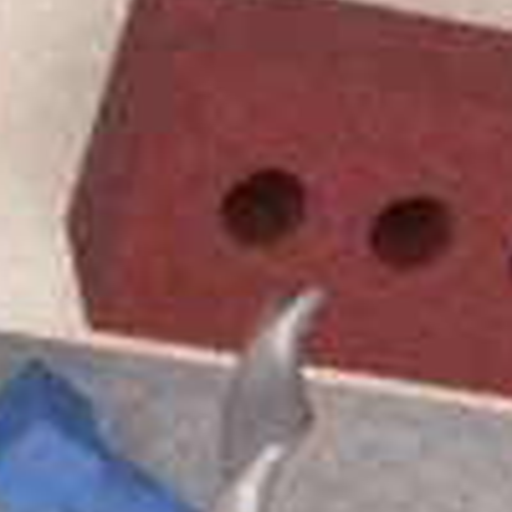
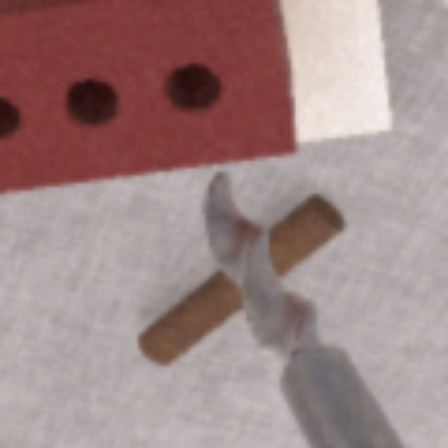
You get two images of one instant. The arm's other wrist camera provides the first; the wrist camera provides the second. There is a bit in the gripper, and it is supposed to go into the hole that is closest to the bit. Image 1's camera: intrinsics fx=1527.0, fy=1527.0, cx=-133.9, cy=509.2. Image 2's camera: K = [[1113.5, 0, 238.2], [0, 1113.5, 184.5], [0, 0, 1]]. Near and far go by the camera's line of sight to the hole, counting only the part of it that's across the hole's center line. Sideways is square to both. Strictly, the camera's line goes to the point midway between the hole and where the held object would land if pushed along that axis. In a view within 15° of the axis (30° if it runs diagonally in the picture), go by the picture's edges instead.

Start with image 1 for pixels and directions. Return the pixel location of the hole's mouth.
(264, 210)
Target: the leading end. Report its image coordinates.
(289, 308)
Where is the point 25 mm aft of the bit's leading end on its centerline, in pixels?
(252, 475)
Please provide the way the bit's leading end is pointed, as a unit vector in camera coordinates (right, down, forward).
[0.31, -0.71, 0.64]
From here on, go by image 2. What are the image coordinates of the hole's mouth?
(193, 89)
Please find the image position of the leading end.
(216, 196)
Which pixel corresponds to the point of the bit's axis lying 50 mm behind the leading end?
(310, 366)
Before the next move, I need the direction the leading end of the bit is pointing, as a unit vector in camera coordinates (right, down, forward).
[-0.24, -0.39, 0.89]
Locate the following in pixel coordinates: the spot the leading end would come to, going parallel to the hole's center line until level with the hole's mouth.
(218, 97)
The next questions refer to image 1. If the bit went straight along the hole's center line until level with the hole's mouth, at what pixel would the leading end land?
(238, 185)
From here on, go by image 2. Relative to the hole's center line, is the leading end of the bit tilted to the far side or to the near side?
far side
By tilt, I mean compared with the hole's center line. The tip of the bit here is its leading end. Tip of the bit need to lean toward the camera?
Yes
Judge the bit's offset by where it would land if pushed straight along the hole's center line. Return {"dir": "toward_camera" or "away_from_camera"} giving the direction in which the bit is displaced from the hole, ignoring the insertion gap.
{"dir": "away_from_camera"}
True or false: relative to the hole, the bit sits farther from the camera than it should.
True
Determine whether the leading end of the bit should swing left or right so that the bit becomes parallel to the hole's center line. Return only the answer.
right
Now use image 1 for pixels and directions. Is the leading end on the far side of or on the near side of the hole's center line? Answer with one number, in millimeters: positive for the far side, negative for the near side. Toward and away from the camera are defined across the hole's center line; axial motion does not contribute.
-4.5
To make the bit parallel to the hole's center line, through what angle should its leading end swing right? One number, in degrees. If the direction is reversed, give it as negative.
-20
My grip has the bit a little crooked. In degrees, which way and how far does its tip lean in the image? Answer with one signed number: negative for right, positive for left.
-20°
